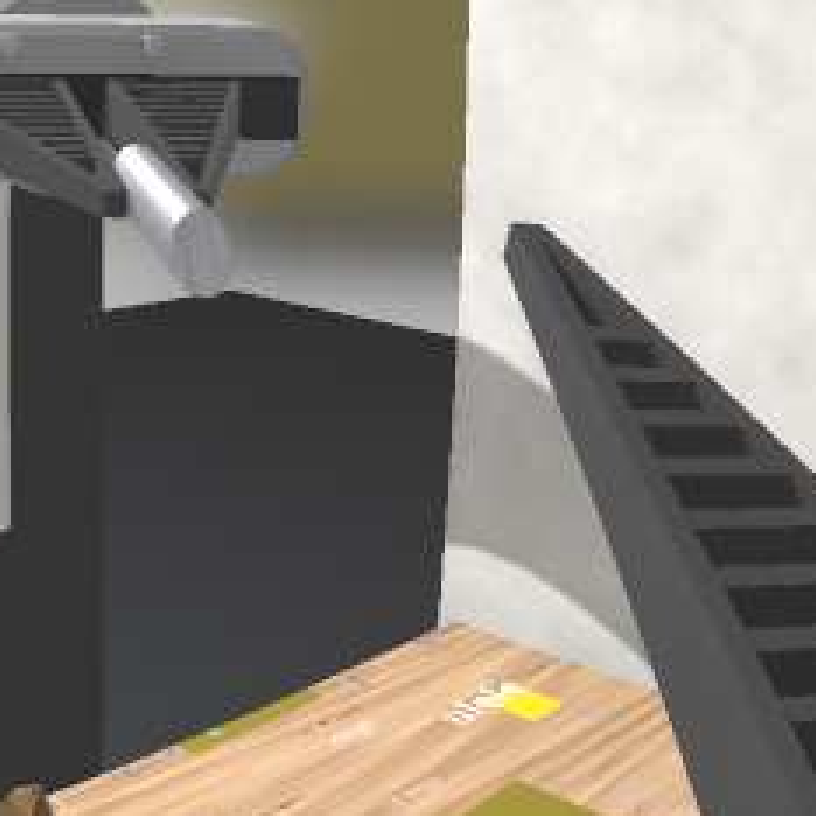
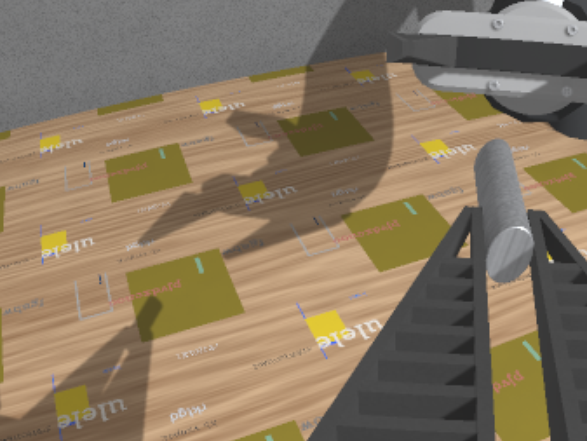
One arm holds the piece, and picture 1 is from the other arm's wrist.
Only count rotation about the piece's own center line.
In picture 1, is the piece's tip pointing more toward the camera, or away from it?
Toward

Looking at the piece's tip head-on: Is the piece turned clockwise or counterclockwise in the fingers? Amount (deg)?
14° counterclockwise

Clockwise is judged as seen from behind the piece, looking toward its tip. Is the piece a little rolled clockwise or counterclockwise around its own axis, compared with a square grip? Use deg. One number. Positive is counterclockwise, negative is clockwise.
-14

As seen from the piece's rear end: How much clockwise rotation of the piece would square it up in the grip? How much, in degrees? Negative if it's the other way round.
-14
